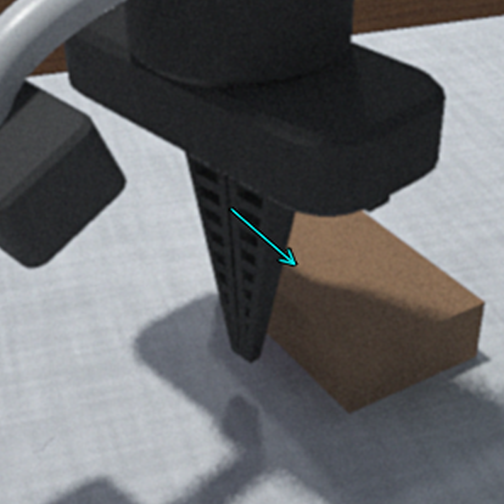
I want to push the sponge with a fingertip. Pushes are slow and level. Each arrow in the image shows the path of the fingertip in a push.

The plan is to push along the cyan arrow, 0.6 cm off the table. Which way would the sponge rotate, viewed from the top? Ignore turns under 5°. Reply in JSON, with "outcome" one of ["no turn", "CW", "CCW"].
{"outcome": "no turn"}
